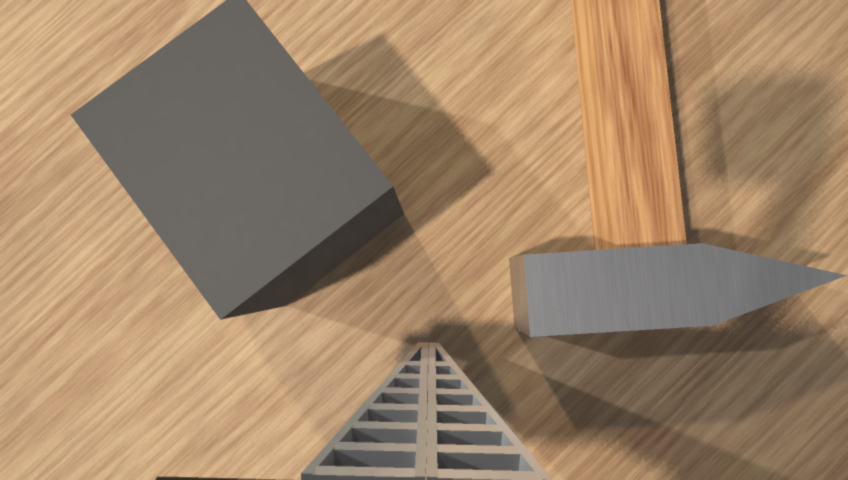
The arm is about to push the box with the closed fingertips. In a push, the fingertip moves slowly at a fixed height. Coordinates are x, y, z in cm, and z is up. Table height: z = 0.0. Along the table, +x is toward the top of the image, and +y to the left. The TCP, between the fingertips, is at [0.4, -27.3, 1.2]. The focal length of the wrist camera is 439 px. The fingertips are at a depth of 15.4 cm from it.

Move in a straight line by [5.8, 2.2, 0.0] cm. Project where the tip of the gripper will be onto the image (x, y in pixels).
[367, 191]

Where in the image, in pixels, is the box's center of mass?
[266, 172]

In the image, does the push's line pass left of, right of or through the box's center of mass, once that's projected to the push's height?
Right of it

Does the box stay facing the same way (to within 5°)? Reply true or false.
false
